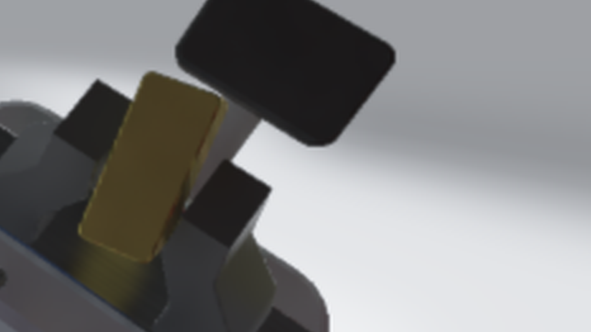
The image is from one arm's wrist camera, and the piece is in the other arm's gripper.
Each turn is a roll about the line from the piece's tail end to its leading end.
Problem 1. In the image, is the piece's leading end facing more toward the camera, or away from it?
toward

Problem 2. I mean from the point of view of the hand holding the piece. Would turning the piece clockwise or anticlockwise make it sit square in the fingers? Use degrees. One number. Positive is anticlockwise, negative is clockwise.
+11
